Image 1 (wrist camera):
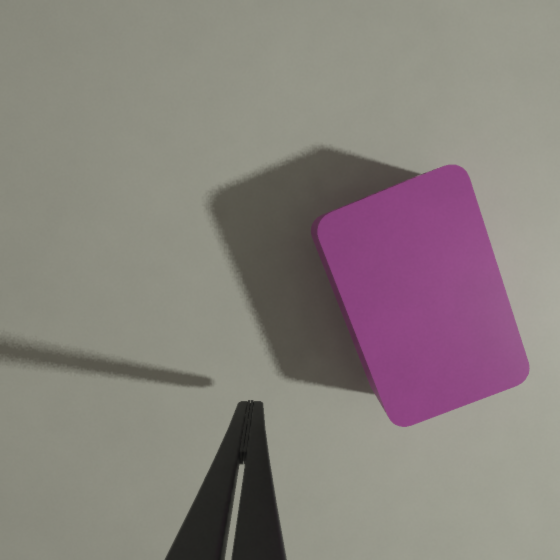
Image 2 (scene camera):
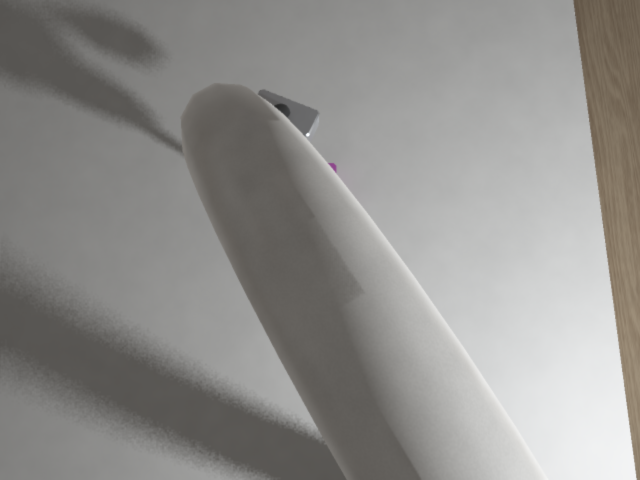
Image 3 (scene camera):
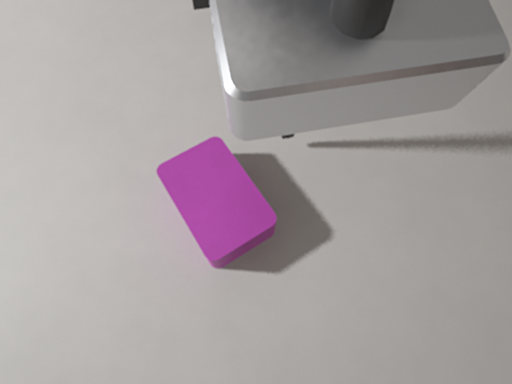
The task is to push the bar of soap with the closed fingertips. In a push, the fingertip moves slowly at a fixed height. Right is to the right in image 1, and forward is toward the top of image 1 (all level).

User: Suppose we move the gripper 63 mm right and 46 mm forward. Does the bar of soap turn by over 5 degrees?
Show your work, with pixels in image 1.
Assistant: The push goes from (250, 405) to (428, 283).
In image 1, it goes mostly right.
The center of mass is at (413, 296).
The push's line passes through the center of mass.
Pushing right, through the center of mass, slides it with almost no turn.
Answer: No

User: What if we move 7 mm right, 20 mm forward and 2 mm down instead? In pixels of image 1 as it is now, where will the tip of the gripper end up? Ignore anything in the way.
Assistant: (270, 350)
